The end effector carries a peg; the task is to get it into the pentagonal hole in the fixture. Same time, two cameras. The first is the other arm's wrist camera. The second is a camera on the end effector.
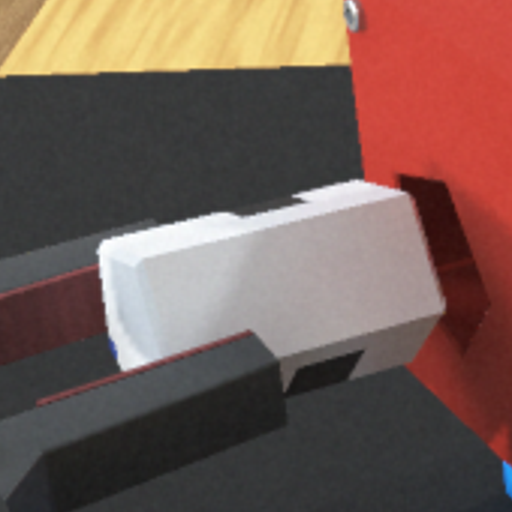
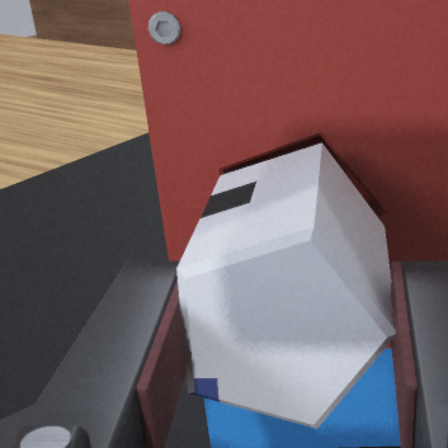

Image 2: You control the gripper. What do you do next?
Swing the peg's tail end 4° farther from the camera, pivoting on its leading end. Roll it 2° counterclockwise, as seen from its tail end. Move the peg 1.3 mm farther from the camera. Then slide it straight in.
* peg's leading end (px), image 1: [402, 264]
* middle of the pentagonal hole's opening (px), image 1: [438, 259]
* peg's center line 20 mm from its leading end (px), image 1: [284, 295]
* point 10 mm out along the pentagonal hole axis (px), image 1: [381, 278]
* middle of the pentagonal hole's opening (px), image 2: [297, 216]
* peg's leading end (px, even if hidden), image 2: [295, 224]
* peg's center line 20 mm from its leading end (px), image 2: [289, 267]
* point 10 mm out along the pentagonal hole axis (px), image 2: [295, 239]
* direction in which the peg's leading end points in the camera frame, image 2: [0.00, -0.42, 0.91]
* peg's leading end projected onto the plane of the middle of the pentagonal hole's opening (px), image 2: [297, 210]
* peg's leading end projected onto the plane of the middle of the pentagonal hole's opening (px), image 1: [437, 252]
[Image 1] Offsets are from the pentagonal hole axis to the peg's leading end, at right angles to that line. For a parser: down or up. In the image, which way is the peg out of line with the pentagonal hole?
up
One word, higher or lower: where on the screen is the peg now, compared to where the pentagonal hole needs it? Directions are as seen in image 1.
higher
